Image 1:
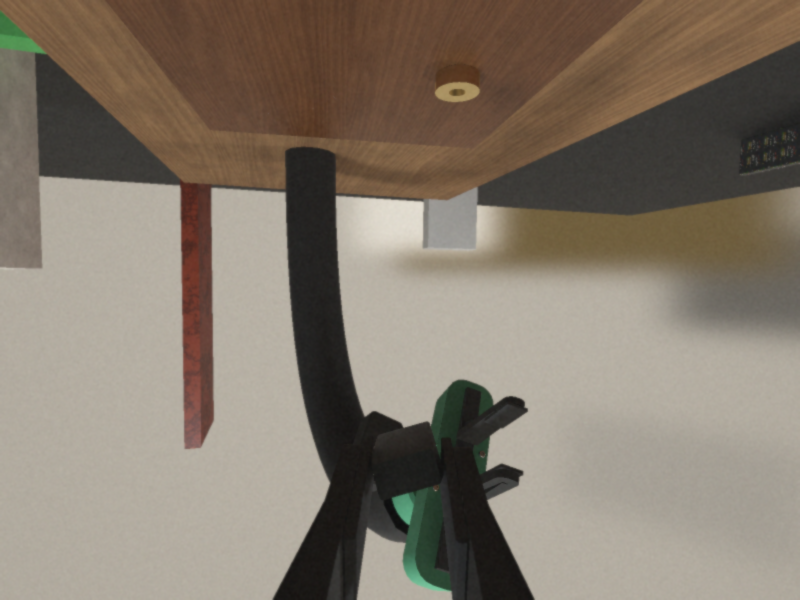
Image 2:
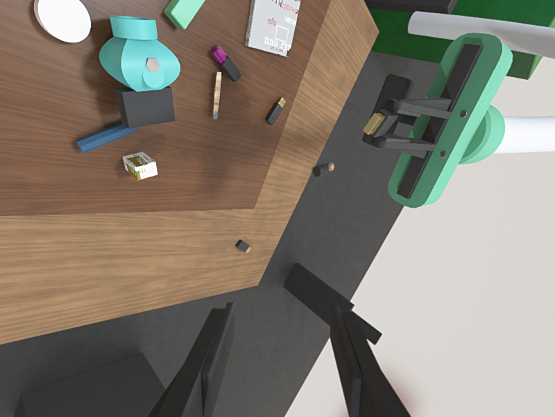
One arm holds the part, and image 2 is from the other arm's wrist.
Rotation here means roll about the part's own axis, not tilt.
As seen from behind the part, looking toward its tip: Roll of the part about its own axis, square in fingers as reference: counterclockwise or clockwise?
counterclockwise
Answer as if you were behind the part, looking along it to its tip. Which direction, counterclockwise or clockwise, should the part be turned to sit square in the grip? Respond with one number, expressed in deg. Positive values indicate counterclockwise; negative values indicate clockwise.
-17
